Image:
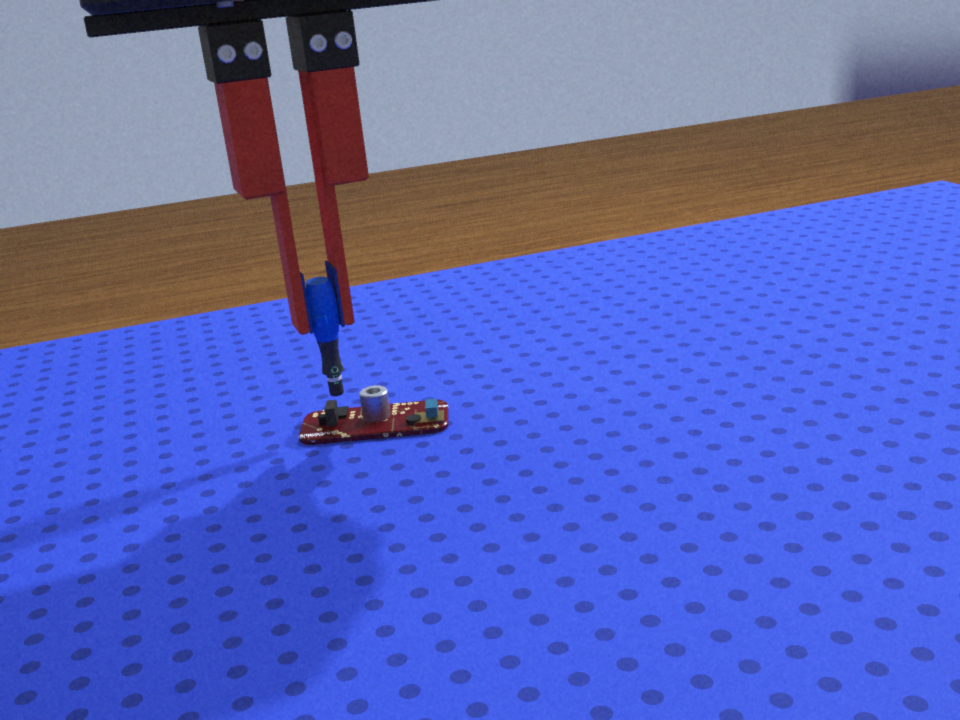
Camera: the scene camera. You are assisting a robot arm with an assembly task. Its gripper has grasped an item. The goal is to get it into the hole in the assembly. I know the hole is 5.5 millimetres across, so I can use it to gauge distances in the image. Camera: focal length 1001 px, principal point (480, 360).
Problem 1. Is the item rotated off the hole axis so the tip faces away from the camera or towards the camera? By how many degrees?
5 deg away
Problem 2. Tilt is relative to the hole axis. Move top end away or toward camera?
away
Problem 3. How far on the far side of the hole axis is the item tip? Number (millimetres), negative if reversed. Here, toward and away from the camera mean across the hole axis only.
-2.4
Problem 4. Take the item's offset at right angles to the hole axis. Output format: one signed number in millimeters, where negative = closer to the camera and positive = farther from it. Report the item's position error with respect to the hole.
-2.4
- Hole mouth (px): (373, 390)
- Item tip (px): (336, 393)
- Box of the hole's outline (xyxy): [365, 387, 380, 393]
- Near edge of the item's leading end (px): (337, 396)
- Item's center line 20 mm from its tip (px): (328, 343)
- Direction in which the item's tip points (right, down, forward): [0.09, 0.89, 0.44]
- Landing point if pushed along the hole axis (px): (337, 398)
